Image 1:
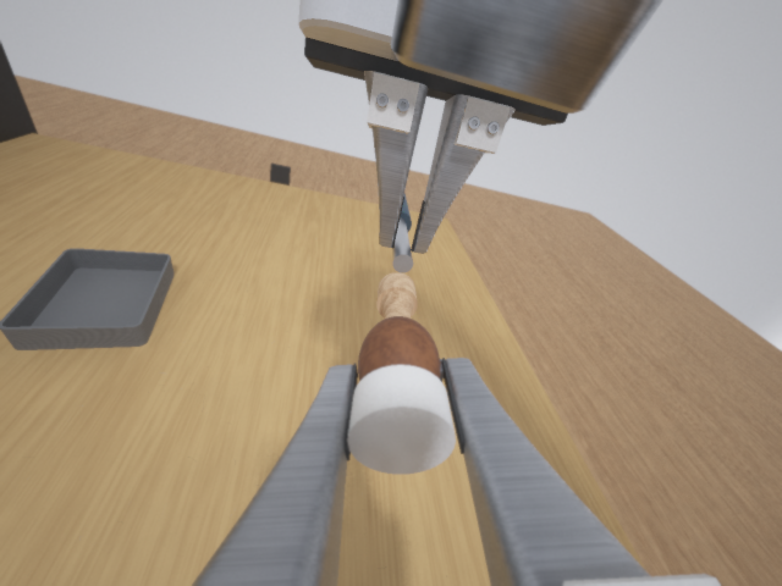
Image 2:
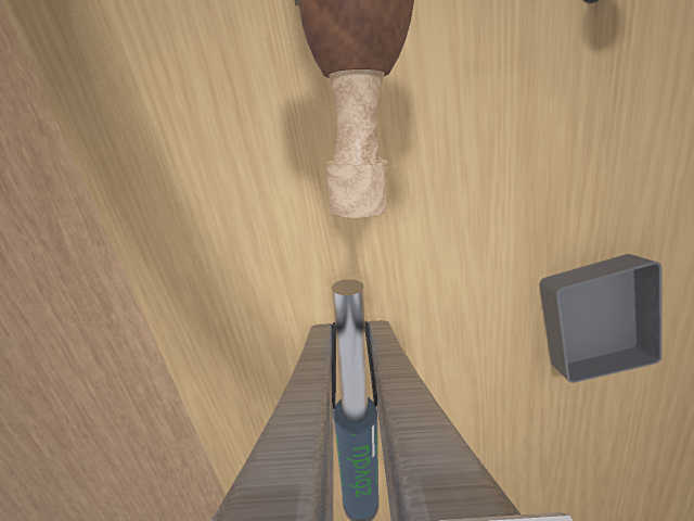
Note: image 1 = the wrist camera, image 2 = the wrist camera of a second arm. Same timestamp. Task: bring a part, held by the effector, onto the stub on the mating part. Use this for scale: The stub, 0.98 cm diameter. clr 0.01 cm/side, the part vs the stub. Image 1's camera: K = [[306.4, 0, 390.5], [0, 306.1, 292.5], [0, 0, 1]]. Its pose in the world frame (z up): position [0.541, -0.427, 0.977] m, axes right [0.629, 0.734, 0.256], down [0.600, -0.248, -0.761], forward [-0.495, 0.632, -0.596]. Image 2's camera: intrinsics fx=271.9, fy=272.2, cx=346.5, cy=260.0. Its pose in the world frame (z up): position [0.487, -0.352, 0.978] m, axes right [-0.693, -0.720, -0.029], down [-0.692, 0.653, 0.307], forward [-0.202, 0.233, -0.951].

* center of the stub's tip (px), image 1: (403, 263)
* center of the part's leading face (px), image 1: (396, 289)
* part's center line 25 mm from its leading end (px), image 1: (397, 324)
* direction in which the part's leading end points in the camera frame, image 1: [0.00, -0.49, 0.87]
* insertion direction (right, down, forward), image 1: [-0.02, -0.53, 0.85]
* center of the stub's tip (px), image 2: (347, 286)
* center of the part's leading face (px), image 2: (357, 210)
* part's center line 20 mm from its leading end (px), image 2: (356, 128)
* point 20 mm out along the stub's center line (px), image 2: (343, 222)
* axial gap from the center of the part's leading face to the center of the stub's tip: 23.1 mm
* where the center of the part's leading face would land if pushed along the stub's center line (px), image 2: (360, 285)
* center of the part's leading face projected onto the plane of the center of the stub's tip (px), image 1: (394, 263)
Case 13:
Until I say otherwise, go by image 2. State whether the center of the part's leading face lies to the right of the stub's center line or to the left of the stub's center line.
right
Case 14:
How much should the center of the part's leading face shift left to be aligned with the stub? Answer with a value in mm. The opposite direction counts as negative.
3.8
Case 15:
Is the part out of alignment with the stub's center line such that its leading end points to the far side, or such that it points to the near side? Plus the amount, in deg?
2 deg to the far side
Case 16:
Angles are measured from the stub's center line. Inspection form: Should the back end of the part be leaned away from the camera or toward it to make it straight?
The back end should be leaned 2° away from the camera.
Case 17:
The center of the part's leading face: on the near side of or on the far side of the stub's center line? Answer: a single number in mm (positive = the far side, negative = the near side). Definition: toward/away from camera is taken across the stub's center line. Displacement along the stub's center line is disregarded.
0.8
